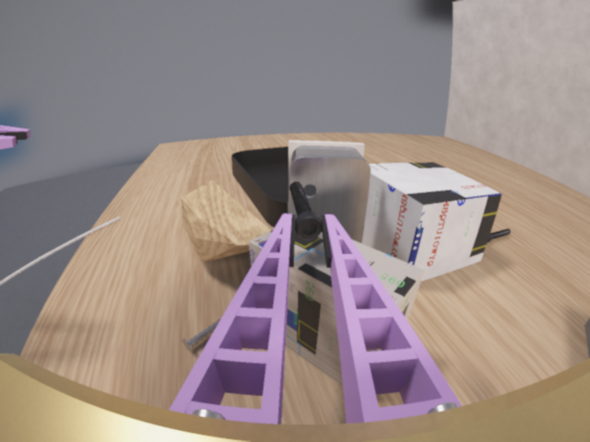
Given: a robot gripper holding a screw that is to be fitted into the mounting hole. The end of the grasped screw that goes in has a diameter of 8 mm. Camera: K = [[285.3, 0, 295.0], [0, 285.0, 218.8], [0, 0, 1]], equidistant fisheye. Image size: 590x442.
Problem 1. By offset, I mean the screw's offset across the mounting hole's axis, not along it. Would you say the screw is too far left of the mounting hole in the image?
Yes

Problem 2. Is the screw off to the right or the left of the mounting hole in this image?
The left

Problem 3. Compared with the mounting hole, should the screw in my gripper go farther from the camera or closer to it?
It should go farther from the camera.

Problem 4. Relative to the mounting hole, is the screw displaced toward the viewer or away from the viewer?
Toward the viewer

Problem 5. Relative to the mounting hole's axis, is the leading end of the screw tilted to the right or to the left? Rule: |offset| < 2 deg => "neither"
left
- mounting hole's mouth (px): (310, 190)
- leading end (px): (295, 187)
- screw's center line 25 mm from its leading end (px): (301, 203)
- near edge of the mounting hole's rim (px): (309, 184)
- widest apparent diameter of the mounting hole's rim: 13 px
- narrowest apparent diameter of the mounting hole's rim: 12 px
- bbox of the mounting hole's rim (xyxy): [303, 184, 316, 196]
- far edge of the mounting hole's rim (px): (310, 196)
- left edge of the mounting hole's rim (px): (303, 191)
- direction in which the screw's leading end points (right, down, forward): [-0.12, -0.46, 0.88]
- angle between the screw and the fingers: 8 deg
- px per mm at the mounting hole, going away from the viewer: 1.4
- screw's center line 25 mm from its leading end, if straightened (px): (295, 203)
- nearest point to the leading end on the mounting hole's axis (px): (310, 198)
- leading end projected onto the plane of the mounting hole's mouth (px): (296, 179)
